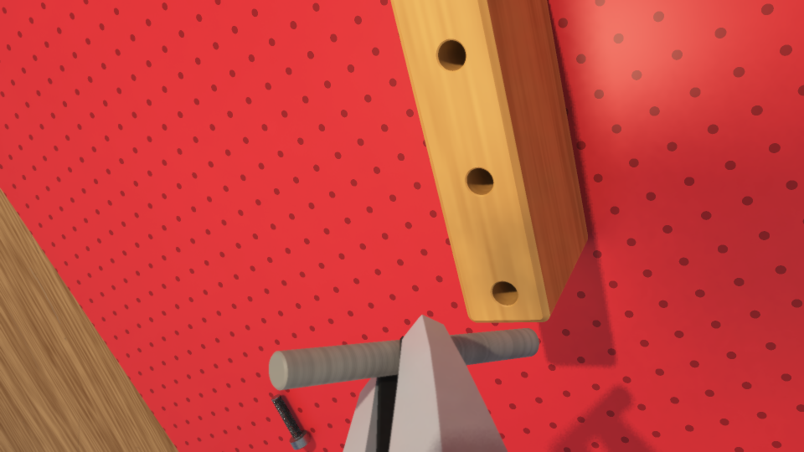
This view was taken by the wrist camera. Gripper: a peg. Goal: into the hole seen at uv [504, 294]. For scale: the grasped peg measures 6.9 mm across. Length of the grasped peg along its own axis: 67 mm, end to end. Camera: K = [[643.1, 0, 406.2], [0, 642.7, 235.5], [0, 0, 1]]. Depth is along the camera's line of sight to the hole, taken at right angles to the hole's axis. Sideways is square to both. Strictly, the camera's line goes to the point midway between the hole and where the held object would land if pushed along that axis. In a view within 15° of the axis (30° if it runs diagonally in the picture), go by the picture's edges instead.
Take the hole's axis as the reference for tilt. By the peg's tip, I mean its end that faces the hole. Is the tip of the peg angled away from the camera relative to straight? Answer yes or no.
yes
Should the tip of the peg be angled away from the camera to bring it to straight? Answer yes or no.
no
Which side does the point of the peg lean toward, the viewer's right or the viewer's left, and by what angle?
The viewer's right, 33.4°
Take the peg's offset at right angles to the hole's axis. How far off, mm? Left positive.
-11 mm
